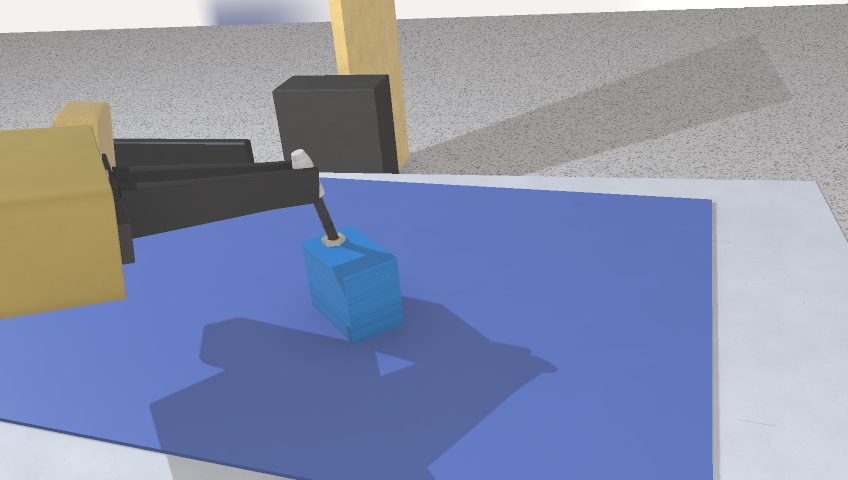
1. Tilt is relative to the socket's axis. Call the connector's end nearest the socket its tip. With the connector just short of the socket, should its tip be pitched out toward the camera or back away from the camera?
Out toward the camera
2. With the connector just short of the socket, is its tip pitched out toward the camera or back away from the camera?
Back away from the camera
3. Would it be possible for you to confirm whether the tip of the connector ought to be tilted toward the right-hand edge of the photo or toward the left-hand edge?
It ought to be tilted toward the left-hand edge.
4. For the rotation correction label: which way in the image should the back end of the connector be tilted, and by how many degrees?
Right, 12°
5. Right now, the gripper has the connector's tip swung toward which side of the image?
Right
